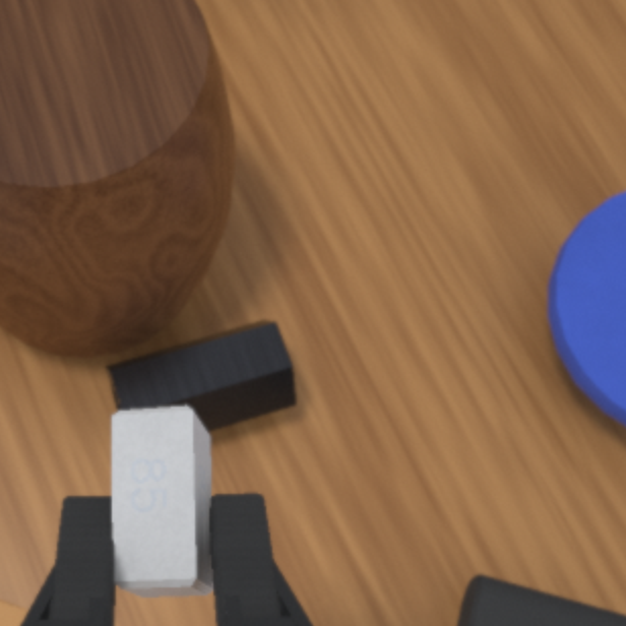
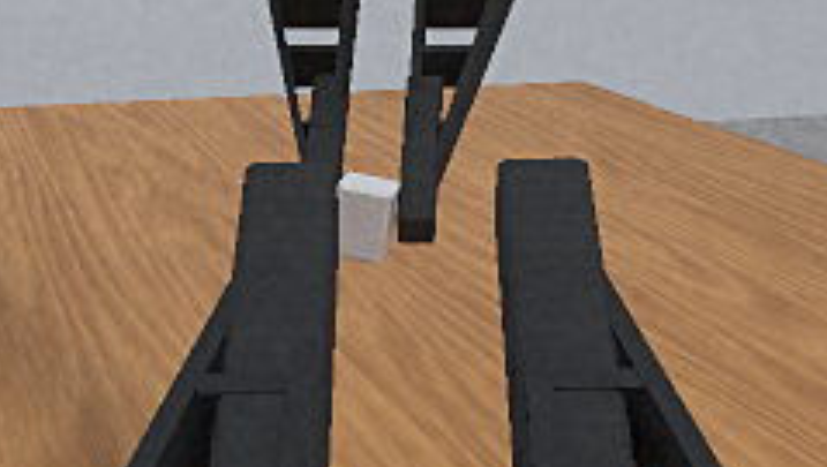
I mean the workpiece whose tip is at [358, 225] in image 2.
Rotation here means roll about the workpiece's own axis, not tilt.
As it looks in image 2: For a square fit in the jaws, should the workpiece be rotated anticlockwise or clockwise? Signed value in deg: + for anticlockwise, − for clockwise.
12
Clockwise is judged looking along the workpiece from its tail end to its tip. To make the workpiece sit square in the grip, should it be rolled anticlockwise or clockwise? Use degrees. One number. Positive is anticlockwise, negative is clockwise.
-12
